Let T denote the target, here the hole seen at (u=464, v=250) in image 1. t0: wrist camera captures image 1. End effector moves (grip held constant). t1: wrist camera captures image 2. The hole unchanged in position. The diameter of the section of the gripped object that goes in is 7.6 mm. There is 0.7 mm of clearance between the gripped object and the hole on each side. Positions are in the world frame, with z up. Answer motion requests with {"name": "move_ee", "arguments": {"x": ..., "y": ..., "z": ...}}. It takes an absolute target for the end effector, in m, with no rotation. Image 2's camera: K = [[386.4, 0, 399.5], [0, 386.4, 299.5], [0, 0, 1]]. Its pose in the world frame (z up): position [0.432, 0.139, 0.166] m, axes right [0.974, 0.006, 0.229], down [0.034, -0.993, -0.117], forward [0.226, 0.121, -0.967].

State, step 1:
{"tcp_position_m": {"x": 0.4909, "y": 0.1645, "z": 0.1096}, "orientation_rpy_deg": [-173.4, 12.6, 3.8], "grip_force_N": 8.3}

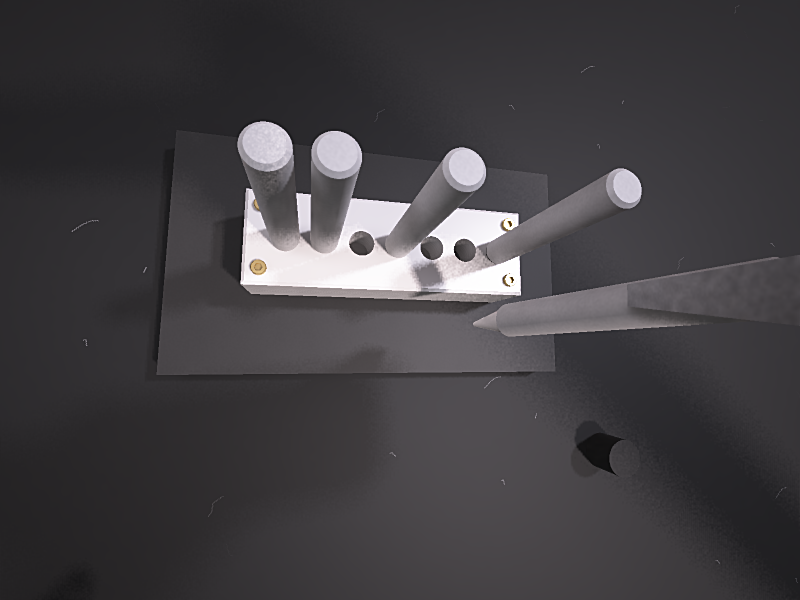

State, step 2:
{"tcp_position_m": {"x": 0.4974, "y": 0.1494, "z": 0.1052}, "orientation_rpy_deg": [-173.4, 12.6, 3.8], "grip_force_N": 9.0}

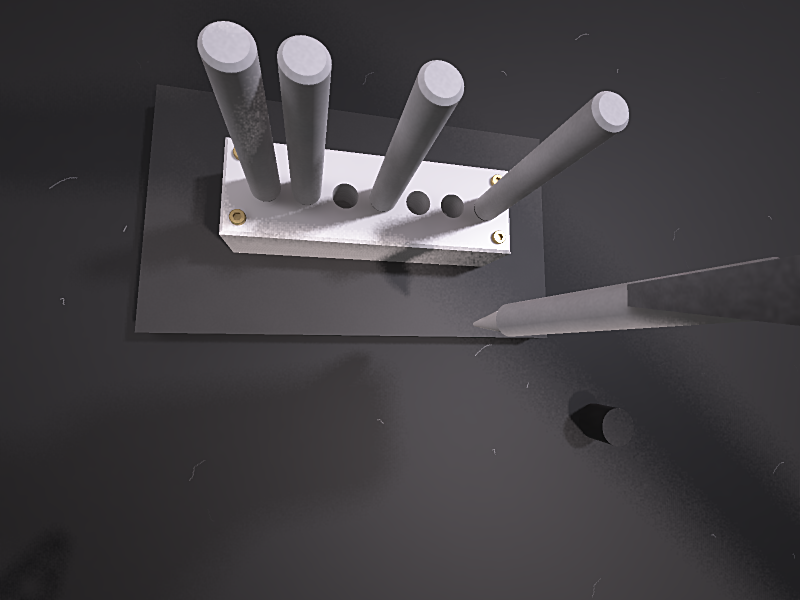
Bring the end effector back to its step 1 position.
{"name": "move_ee", "arguments": {"x": 0.4909, "y": 0.1645, "z": 0.1096}}
